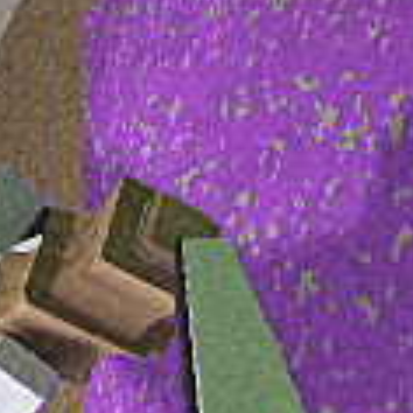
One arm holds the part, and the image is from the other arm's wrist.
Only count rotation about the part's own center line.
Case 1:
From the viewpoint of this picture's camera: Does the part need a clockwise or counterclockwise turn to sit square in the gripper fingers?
Clockwise
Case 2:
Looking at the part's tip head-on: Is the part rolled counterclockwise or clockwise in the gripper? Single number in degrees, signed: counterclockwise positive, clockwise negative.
12.2
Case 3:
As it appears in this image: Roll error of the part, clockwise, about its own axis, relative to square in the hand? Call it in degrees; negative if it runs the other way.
-12.2
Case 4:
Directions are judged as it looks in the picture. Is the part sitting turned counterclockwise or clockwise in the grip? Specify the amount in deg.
12.2° counterclockwise
